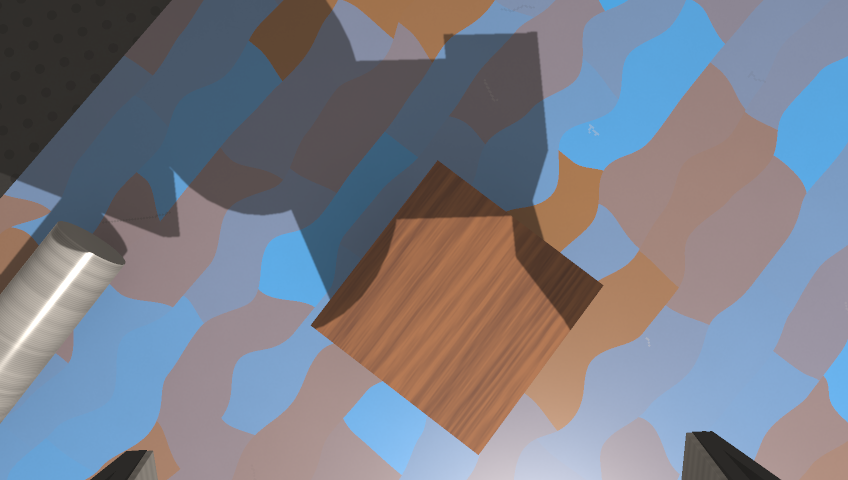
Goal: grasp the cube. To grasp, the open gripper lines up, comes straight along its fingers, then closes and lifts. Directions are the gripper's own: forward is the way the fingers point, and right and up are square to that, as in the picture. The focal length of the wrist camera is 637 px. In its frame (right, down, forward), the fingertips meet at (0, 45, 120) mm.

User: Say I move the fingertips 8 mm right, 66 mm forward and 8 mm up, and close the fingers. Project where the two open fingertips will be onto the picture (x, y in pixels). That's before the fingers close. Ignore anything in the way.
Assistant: (273, 312) and (617, 301)

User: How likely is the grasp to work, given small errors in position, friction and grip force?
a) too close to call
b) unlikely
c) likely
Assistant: c

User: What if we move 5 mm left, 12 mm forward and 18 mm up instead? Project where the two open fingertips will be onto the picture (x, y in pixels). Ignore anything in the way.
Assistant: (144, 369) and (639, 354)

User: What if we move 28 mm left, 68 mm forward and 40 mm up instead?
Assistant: (132, 204) and (491, 194)
